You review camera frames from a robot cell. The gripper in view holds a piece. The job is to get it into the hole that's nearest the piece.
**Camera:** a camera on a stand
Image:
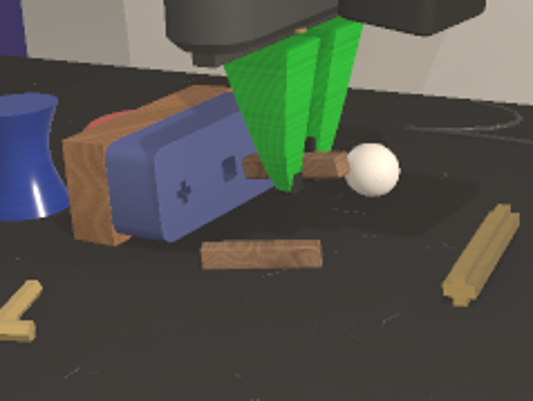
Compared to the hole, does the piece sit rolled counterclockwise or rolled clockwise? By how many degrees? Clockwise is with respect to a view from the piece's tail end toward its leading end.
Unclear from this view: somewhere between 39 deg clockwise and 5 deg counterclockwise. I'd look again from closer, or from another side.

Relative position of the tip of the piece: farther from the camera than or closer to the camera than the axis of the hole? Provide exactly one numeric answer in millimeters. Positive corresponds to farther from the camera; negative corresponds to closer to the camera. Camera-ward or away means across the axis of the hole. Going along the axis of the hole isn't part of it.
-7

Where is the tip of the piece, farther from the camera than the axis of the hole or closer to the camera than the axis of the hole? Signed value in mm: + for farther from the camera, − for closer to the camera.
-7

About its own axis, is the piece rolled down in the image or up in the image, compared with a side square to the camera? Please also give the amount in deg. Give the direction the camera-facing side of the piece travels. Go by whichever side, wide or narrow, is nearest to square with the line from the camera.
Can't tell exactly from this view: somewhere between 3 deg down and 48 deg down. A closer look or another angle would help.

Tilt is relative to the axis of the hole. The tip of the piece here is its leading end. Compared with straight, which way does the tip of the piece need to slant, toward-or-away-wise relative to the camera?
Toward the camera

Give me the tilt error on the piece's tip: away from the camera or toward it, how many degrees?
Away from the camera, 4°

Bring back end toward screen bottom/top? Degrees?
Toward screen bottom, 7°

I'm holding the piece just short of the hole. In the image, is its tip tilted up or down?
Down
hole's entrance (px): [229, 168]
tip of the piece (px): [248, 166]
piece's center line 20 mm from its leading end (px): [288, 165]
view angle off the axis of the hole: 57 deg
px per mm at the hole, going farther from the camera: 1.3
